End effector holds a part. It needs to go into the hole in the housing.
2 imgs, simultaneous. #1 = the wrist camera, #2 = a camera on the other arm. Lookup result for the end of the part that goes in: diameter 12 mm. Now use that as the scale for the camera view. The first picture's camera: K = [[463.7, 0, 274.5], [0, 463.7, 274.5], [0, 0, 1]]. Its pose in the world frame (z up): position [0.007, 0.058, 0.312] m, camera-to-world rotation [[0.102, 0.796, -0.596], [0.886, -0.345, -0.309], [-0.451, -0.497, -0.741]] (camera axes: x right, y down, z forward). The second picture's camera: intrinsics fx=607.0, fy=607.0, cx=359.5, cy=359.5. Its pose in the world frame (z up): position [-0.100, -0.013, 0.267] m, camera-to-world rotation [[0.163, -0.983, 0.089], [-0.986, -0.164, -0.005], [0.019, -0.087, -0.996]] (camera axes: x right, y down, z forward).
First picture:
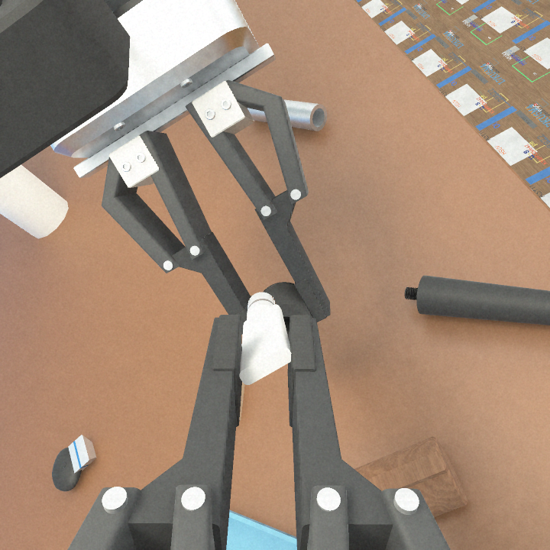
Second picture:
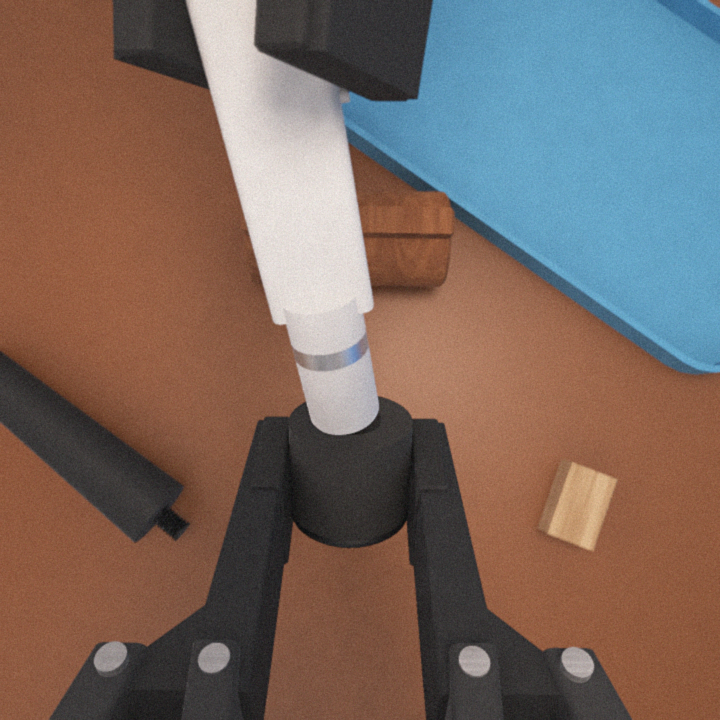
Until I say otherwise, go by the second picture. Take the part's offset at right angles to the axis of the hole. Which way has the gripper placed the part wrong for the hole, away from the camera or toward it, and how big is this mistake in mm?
Toward the camera, 22.2 mm.
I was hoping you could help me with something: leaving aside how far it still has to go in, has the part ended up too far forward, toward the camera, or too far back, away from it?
forward
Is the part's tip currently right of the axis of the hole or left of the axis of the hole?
Left
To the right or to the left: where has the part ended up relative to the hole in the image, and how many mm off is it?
To the left, 1.1 mm
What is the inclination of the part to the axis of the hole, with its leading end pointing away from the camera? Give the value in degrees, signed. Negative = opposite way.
12
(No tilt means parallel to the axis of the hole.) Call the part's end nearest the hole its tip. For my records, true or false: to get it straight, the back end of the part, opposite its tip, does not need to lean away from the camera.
False
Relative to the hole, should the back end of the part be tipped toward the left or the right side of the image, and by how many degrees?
Toward the right side, 10 degrees
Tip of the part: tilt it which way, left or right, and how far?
10° to the left
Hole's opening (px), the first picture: (285, 329)
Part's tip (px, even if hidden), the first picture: (261, 305)
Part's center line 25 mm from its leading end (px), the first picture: (262, 321)
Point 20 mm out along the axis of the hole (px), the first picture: (286, 353)
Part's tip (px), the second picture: (345, 412)
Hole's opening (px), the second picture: (350, 419)
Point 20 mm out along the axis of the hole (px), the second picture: (351, 331)
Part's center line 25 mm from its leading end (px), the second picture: (317, 284)
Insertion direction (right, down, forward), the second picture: [-0.01, 0.92, 0.38]
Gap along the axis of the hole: 13.2 mm
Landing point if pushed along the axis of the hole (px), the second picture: (344, 477)
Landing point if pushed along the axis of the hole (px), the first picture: (262, 291)
